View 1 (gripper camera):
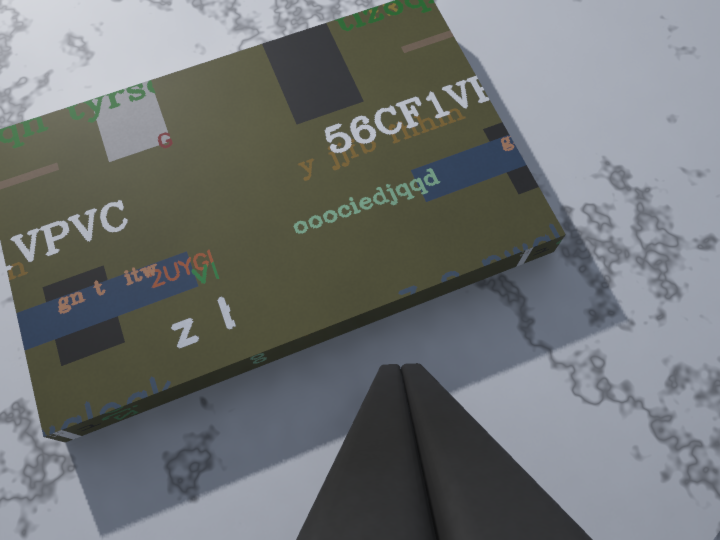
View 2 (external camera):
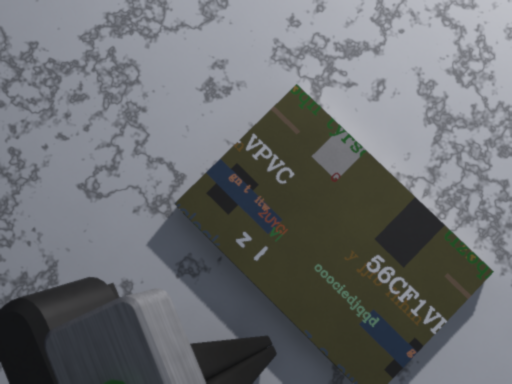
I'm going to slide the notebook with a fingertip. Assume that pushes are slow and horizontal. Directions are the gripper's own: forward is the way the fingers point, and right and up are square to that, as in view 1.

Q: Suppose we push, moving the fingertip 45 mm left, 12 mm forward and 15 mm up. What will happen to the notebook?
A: It slides, and turns clockwise by about 15° (seen from above).

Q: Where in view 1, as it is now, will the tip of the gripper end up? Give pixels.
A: [235, 311]

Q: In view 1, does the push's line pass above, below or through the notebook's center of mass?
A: Below it
